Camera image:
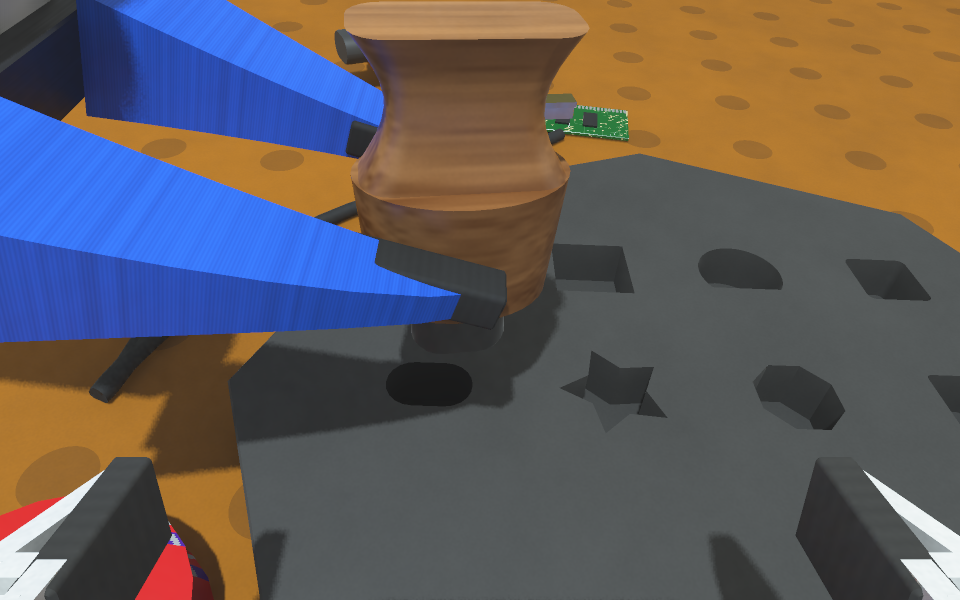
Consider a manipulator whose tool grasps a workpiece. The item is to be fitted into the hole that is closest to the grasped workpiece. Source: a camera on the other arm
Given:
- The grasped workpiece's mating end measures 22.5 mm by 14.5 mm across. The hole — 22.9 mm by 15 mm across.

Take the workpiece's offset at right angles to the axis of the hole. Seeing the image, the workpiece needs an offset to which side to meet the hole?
The left
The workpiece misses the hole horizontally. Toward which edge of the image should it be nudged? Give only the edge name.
left
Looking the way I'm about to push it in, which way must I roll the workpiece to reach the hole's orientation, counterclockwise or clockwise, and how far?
Clockwise, 10°.
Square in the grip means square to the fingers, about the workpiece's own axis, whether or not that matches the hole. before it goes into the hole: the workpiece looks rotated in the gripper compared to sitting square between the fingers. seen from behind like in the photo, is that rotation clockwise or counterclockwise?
counterclockwise
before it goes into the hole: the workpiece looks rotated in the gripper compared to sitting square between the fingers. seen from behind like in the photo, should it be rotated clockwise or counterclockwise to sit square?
clockwise
